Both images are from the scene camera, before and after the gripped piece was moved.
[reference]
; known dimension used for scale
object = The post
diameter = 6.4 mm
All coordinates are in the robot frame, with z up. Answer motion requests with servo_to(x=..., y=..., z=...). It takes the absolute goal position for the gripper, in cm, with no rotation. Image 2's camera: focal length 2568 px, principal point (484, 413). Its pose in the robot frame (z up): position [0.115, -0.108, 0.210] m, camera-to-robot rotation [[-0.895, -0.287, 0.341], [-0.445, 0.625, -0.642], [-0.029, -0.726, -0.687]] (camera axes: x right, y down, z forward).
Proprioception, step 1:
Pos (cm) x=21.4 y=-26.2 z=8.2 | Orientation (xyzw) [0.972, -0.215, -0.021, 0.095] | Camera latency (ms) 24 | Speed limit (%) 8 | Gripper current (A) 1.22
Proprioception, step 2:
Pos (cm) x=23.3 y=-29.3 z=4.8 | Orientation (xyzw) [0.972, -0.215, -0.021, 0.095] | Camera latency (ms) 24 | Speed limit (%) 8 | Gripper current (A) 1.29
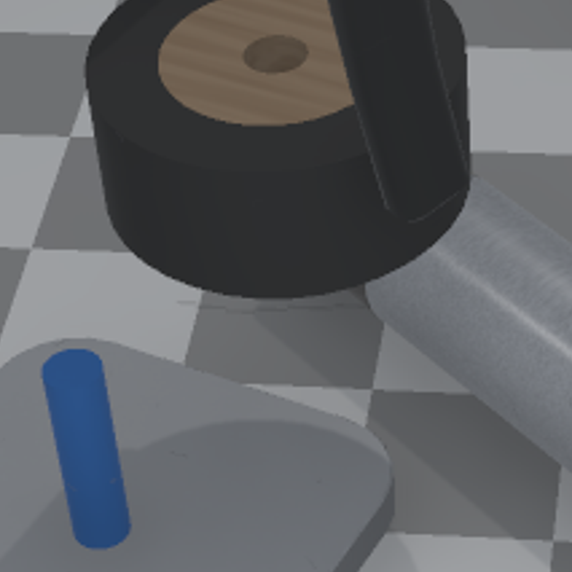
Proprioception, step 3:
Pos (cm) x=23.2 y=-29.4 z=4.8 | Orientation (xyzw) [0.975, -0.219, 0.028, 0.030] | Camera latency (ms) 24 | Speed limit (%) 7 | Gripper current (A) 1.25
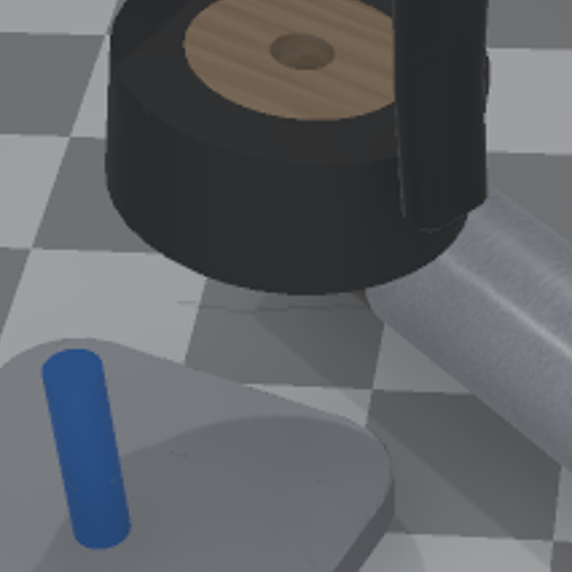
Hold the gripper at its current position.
servo_to(x=23.2, y=-29.4, z=4.8)

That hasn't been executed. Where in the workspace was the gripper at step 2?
x=23.3 y=-29.3 z=4.8
